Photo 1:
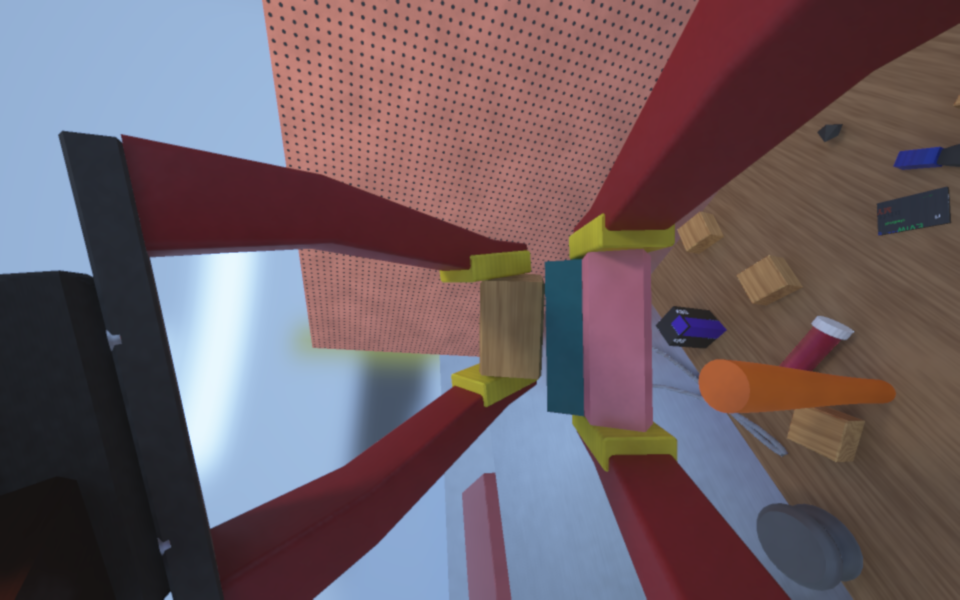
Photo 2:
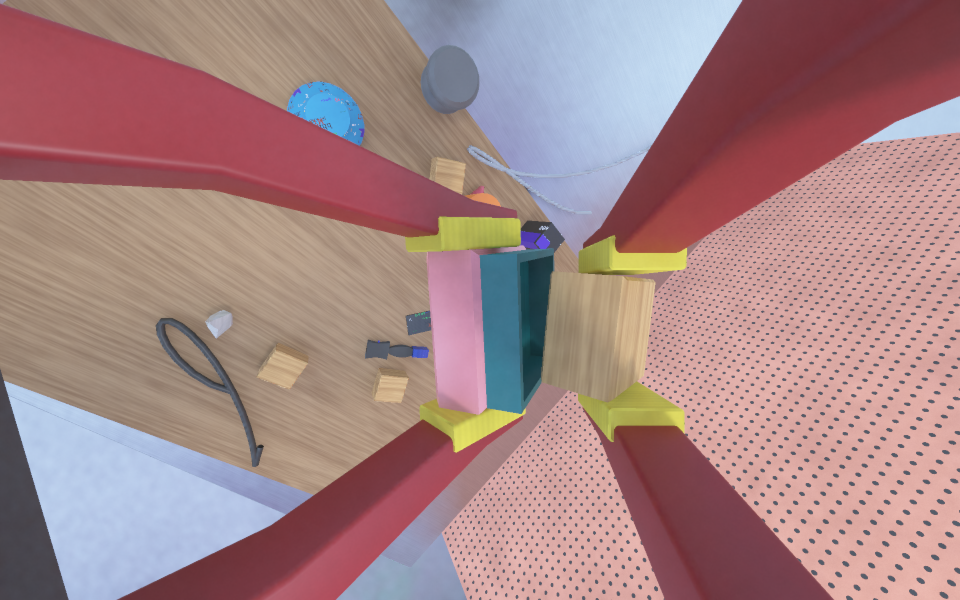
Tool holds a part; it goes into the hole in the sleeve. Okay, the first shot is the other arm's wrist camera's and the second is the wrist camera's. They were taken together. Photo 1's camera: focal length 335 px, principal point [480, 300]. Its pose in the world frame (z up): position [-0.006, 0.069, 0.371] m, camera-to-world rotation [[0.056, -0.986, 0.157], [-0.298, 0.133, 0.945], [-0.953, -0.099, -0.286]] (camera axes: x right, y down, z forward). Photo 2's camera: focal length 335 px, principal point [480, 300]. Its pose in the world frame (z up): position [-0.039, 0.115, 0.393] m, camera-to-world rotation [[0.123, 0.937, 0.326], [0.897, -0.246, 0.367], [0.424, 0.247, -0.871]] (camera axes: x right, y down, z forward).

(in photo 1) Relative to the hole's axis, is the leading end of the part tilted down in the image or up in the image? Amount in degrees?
1° down

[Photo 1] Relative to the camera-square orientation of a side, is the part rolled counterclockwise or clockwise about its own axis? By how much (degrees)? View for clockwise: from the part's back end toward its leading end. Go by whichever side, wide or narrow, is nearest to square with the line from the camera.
12° clockwise

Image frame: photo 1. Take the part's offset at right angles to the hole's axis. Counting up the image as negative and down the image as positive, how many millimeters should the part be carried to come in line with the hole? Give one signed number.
+2.7 mm

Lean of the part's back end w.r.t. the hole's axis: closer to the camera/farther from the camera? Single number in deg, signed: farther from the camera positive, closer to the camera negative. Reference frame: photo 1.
-15

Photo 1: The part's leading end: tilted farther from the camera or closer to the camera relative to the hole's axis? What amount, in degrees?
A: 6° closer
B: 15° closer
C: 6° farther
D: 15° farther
D

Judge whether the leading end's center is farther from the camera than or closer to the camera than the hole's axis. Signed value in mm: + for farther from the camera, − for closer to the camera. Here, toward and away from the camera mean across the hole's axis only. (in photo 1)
5.6

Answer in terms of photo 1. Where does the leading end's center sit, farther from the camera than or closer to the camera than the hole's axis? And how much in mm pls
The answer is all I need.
5.6 mm farther

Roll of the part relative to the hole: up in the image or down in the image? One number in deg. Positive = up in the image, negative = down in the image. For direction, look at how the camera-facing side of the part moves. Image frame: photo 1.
-7
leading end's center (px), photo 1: [541, 321]
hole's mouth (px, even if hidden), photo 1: [559, 329]
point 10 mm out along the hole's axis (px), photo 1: [530, 328]
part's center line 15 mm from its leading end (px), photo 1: [500, 319]
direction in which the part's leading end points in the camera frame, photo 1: [0.99, 0.03, -0.15]
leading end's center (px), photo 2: [568, 322]
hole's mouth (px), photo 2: [540, 319]
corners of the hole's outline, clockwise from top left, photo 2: [519, 262], [552, 255], [554, 357], [523, 402]
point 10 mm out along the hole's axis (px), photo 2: [573, 320]
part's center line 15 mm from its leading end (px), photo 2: [616, 331]
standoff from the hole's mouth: 7.4 mm
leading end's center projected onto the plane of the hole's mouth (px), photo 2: [544, 321]
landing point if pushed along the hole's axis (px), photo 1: [562, 321]
